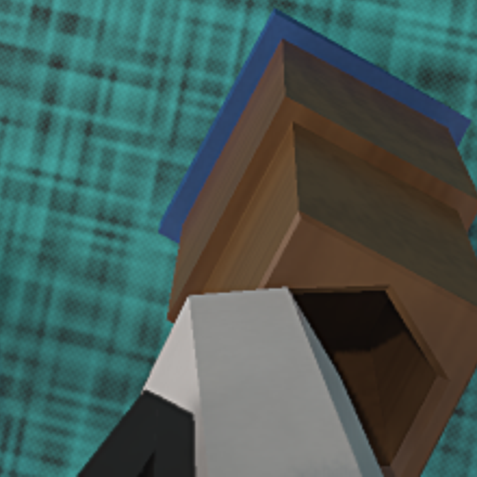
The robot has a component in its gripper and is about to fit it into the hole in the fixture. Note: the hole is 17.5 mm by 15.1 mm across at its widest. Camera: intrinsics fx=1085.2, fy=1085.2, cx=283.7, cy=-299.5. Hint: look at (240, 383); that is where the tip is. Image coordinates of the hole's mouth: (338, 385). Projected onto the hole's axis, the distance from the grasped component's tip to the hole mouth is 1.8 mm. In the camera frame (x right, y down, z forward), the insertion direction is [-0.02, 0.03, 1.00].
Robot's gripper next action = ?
Swing the component's back end 6° left and 10° to the far side, pivoting on its tip. Move the component 8.5 mm right and 1.6 mm to the far side. Then slide it straight in.

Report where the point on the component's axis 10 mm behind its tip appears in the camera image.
(251, 435)

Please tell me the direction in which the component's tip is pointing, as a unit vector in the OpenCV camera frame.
[-0.12, 0.21, 0.97]

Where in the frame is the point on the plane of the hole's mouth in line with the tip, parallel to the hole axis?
(240, 371)
